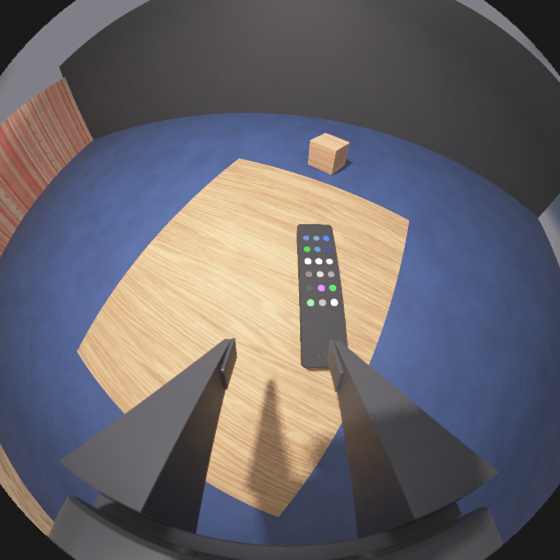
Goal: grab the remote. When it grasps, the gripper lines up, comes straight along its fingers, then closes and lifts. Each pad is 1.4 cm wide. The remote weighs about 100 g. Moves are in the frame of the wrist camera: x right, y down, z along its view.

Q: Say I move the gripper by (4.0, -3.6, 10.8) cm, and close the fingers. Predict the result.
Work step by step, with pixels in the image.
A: Open fingertips: (293, 283) and (342, 284)
Their height above the table: 1.2 cm
Way in: clear.
The fingers overlap it by 1.5 cm from their tips.
Width at the pads: 4.3 cm
Once gripped, the pads press on it head-on.
Weight: about 100 g
Center of mass: (319, 288)
The pads can hold that.
Answer: It's held firmly, and lifts cleanly.
